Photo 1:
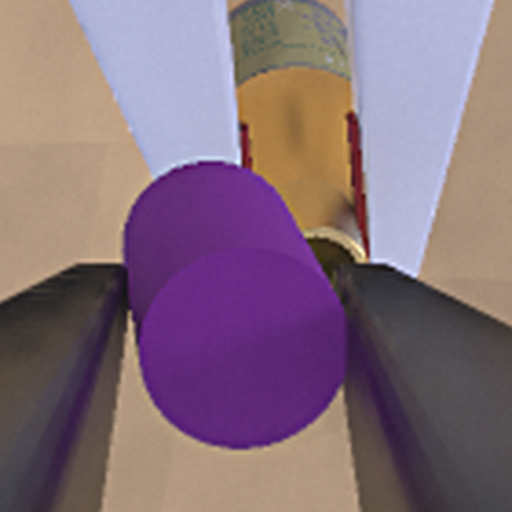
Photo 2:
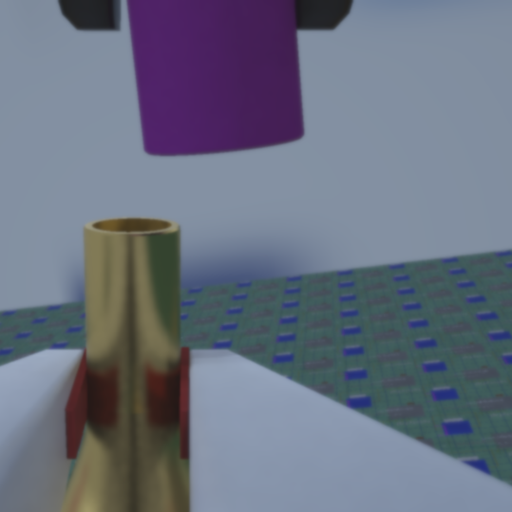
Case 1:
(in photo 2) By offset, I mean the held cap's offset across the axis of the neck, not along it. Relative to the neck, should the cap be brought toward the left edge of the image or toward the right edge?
It should be brought toward the left edge.
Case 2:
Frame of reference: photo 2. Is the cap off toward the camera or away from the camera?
toward the camera
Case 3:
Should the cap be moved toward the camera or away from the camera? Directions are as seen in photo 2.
away from the camera
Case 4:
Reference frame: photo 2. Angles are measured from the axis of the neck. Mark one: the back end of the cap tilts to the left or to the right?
left
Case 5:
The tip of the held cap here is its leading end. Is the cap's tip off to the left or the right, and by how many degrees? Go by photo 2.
The right, 6°
